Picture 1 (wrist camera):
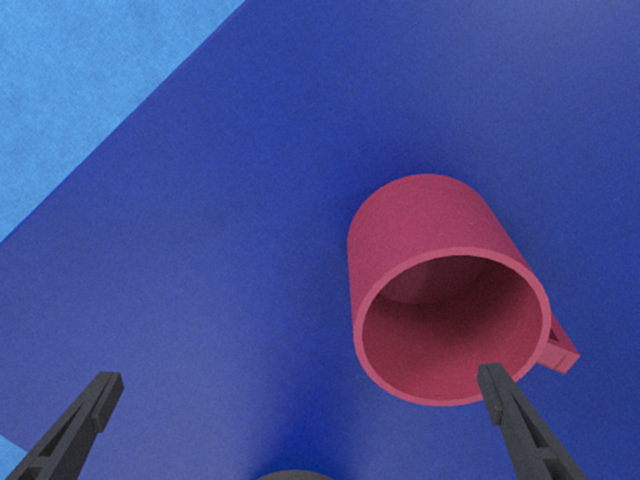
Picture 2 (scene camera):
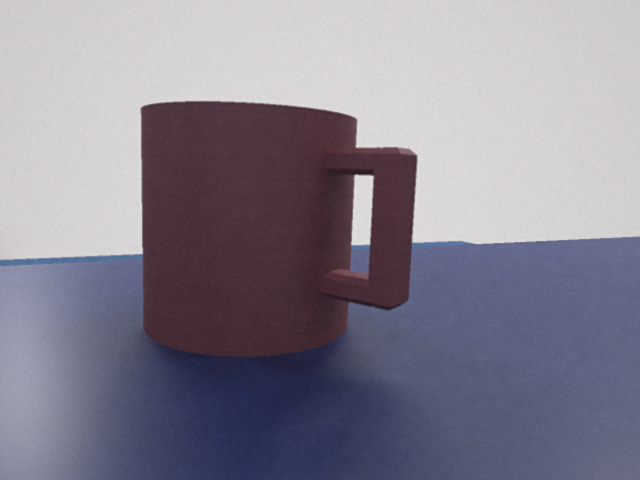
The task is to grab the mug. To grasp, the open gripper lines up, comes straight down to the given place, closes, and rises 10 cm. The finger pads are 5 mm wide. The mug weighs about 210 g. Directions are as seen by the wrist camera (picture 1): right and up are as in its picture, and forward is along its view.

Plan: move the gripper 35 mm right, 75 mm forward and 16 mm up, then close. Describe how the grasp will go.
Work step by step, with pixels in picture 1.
Open fingertips: (286, 286) and (511, 280)
Their height above the table: 89 mm
Way in: clear.
Between the pads: nothing. They close 7 mm short of it.
Answer: The fingers miss it, and close on air.

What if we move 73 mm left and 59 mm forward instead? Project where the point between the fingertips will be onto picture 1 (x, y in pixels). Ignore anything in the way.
(98, 332)

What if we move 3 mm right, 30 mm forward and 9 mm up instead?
(313, 321)

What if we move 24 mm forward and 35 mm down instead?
(301, 476)

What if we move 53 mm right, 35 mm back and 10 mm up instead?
(590, 369)
